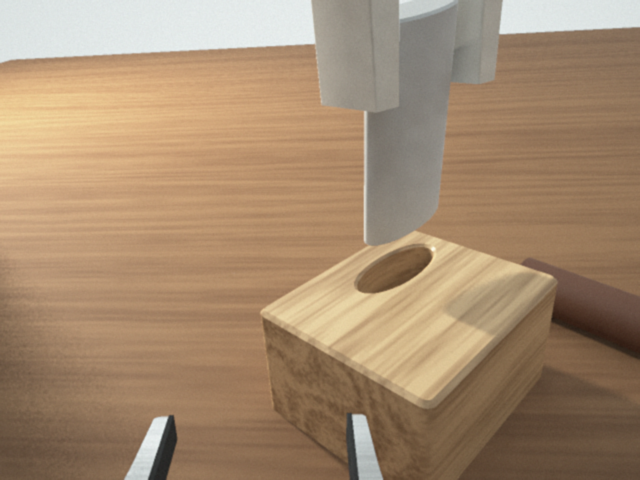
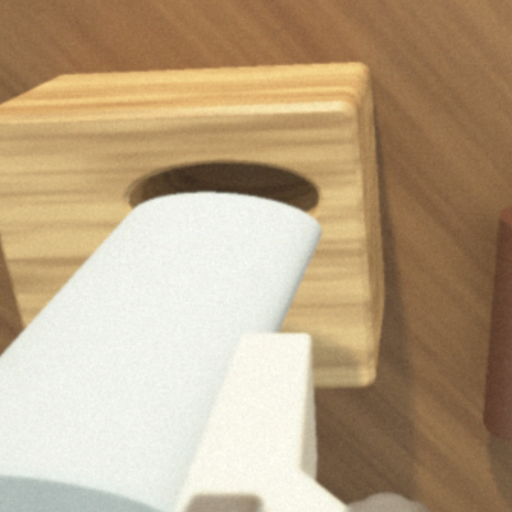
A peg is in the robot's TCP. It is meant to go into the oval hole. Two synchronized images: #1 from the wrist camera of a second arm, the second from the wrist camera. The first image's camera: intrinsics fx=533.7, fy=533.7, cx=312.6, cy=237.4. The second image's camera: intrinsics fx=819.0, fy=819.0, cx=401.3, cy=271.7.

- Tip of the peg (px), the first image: (402, 222)
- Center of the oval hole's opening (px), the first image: (396, 266)
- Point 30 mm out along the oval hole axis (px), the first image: (398, 188)
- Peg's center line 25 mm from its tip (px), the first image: (406, 158)
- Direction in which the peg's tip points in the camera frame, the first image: [0.05, 0.81, 0.59]
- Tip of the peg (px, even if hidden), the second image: (225, 224)
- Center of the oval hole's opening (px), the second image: (222, 202)
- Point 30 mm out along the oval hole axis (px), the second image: (181, 262)
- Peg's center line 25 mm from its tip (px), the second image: (177, 296)
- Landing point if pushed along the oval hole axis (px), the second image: (242, 196)
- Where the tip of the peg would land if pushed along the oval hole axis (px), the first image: (401, 260)
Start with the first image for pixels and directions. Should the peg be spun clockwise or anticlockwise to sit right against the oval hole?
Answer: anticlockwise
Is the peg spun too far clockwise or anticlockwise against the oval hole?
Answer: clockwise
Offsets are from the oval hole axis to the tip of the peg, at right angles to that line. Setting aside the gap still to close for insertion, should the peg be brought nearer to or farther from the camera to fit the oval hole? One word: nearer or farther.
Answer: nearer
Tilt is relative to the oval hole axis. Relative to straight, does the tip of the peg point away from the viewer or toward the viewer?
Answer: away
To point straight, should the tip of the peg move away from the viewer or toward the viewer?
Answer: toward
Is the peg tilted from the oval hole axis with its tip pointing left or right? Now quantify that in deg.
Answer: Left, 1.7 degrees
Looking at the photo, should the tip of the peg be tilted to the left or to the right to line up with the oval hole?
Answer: To the right.
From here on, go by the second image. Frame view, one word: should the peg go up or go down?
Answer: down
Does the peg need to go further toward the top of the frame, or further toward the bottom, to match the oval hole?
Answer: Further toward the bottom
